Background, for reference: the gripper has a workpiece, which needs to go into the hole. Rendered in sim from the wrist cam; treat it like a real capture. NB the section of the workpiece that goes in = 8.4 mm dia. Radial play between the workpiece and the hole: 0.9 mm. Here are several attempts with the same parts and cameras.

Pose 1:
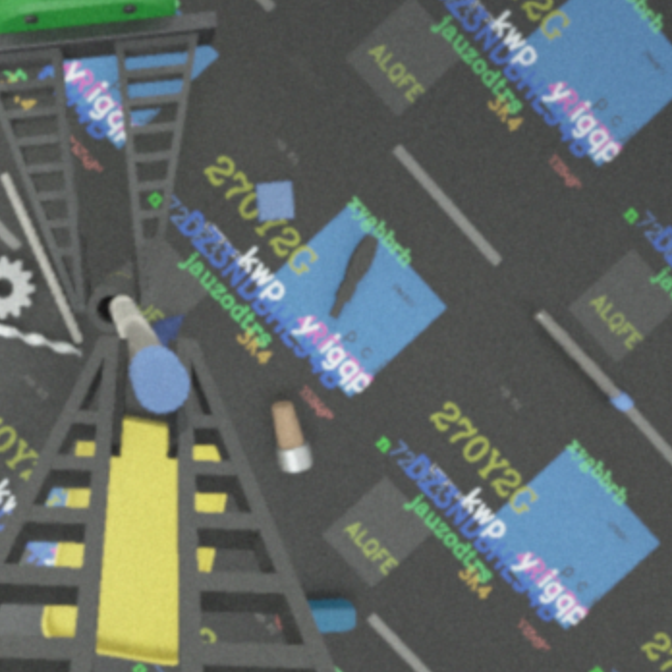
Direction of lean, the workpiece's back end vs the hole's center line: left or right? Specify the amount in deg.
Right, 7.1 deg

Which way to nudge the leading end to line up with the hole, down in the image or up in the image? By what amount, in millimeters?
Down, 0.8 mm
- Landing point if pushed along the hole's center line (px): [122, 307]

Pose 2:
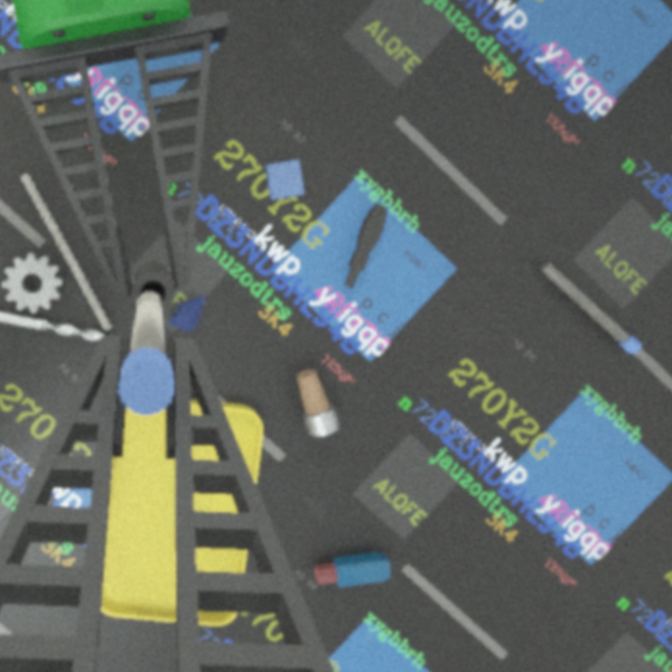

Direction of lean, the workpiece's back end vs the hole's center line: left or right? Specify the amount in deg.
0.0 deg

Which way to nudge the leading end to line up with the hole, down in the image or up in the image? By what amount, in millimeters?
Up, 0.4 mm
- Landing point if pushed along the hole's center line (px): [149, 294]

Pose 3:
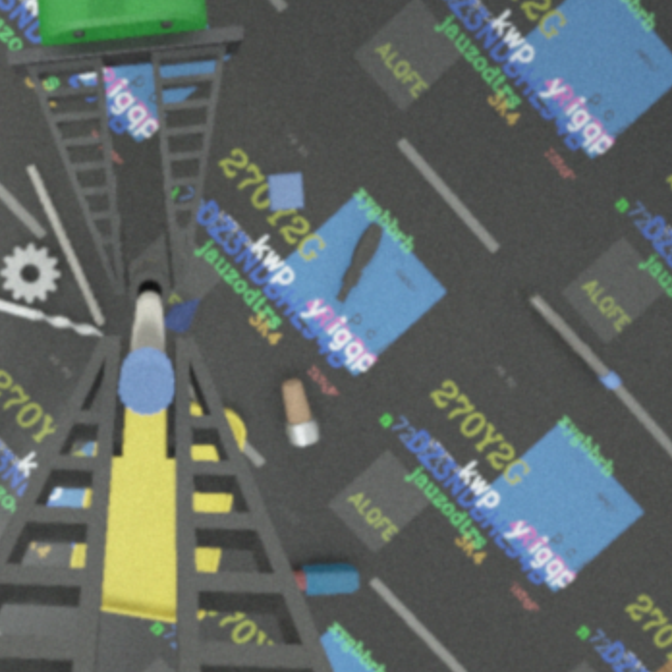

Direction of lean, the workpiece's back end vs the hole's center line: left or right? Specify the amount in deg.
0.0 deg

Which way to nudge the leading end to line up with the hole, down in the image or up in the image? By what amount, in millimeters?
0.0 mm
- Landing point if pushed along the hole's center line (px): [149, 292]

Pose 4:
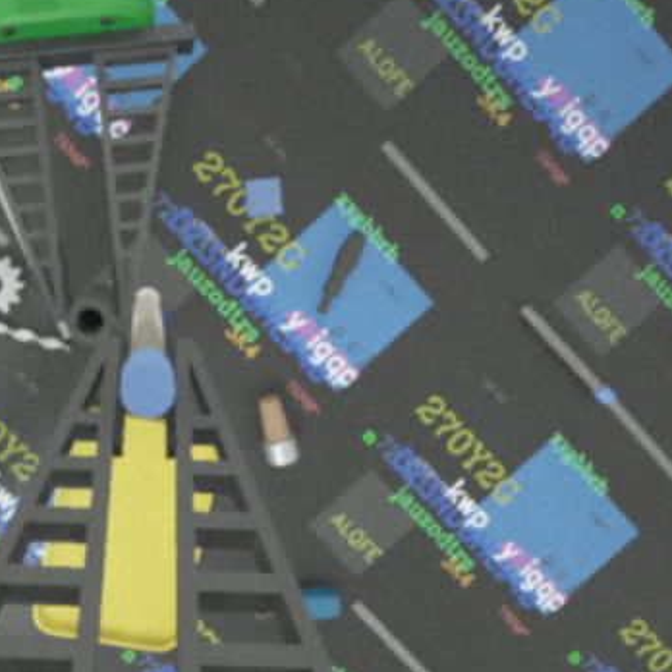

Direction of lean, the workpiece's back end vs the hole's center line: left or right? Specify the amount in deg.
Right, 0.4 deg

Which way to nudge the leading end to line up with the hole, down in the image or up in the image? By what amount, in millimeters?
Down, 8.1 mm
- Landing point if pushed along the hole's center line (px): [147, 298]

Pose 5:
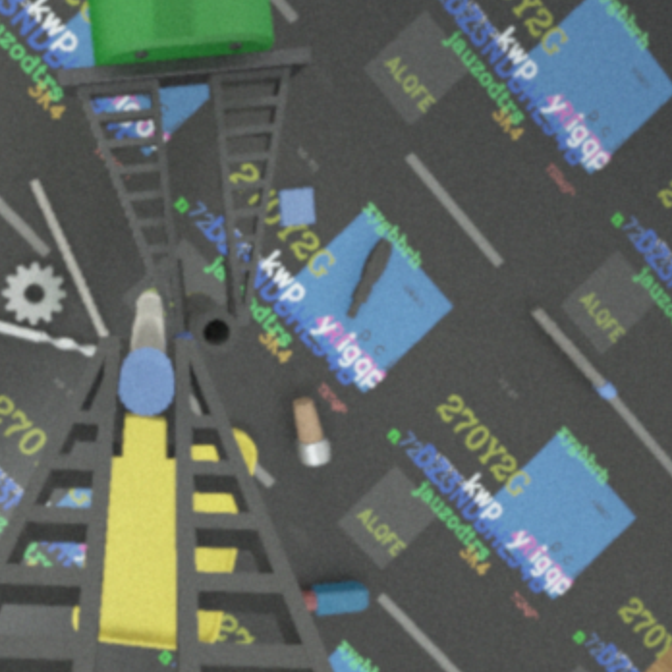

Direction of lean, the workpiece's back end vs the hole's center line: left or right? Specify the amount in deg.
Left, 4.4 deg

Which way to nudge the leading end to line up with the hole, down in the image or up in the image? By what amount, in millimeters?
Down, 12.4 mm
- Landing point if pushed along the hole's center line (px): [147, 299]

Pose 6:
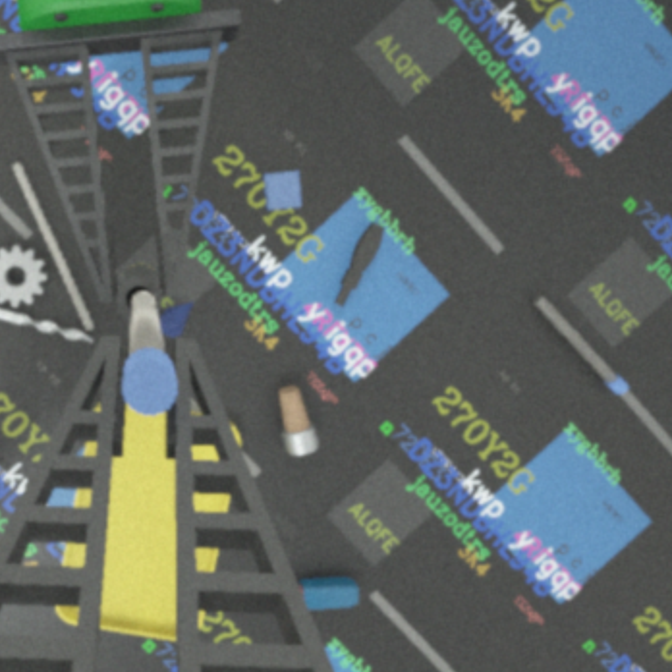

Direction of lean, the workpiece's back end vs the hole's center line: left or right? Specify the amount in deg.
Right, 1.0 deg

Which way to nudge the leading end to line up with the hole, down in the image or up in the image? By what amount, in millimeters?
0.0 mm
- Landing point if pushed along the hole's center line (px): [143, 299]

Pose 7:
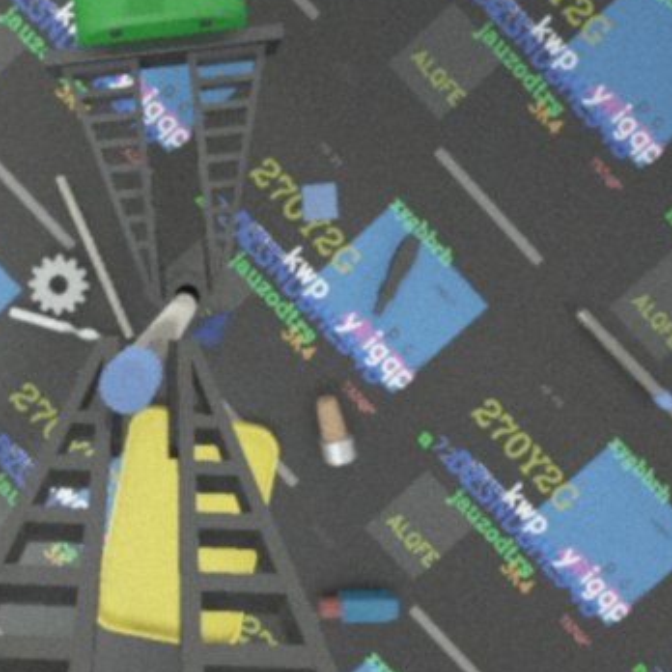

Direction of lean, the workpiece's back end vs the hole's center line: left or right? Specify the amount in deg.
Left, 7.2 deg

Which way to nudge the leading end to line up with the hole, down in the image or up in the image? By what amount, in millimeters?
Up, 0.4 mm
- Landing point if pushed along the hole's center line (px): [183, 298]

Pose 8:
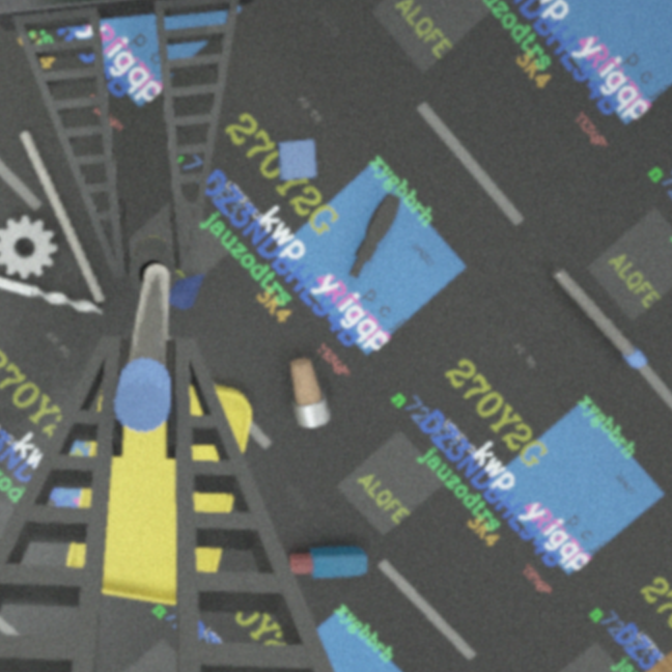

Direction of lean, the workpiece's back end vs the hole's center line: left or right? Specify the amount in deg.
Left, 1.9 deg

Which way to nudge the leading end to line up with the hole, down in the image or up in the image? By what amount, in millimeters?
Up, 0.1 mm
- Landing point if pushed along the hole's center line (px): [157, 274]
